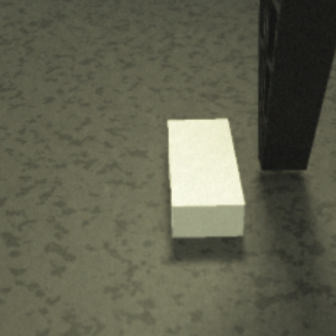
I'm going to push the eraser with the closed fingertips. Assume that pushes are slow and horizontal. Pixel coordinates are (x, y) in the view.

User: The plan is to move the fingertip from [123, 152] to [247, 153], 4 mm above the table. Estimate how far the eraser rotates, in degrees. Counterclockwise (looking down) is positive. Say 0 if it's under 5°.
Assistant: -56
